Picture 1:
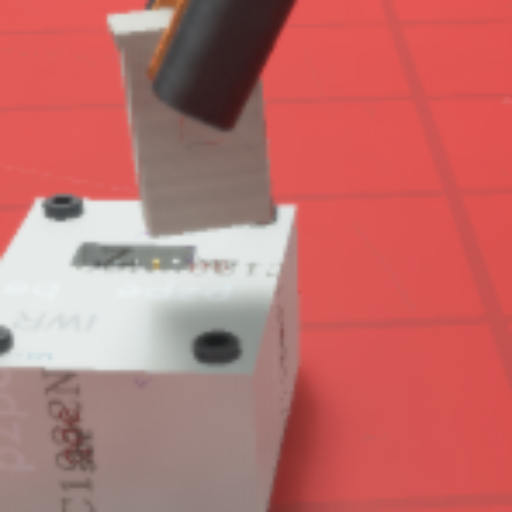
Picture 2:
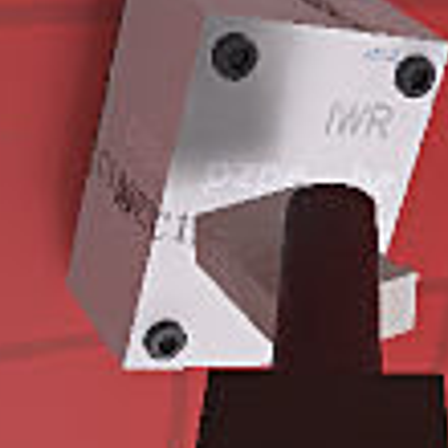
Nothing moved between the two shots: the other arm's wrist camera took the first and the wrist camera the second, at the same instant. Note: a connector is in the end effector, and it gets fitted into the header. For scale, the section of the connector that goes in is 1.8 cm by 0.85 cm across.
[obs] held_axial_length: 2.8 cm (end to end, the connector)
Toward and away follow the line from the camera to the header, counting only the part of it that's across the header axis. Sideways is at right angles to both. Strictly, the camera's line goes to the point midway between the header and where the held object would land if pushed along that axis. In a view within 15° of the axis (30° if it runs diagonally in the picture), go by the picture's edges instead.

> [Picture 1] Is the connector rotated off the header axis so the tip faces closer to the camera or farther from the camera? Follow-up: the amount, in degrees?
Closer, 1°
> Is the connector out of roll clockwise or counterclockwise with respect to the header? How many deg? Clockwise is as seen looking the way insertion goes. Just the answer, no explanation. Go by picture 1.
Counterclockwise, 18°
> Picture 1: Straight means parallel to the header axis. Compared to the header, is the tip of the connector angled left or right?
Right.
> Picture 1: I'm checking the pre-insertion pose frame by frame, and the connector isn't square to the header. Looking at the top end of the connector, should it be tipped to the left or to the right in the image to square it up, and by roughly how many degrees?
To the right, about 3°
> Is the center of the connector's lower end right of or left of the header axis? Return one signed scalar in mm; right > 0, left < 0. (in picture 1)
11.2
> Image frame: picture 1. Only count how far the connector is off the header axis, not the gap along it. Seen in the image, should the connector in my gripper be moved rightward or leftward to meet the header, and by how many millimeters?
Leftward, 11.2 mm
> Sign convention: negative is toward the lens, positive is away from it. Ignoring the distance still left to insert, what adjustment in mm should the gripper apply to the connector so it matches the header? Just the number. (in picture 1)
11.6
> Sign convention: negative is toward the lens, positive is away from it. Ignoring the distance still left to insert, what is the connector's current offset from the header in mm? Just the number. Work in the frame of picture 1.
-11.6
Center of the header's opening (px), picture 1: (134,256)
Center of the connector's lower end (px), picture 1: (208,219)
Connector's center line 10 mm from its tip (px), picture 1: (200,150)
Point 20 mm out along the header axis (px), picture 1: (121,125)
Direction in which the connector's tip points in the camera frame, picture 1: [0.05, 0.80, 0.60]
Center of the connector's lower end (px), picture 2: (249,223)
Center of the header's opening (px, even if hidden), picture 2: (282,250)
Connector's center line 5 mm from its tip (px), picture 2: (266,239)
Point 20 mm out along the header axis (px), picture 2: (343,313)
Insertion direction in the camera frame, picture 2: [-0.47, -0.50, 0.73]
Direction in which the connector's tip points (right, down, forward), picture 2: [-0.51, -0.51, 0.69]
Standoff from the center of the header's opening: 10.0 mm
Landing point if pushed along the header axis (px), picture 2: (221,193)
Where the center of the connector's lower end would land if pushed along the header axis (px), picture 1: (212,284)
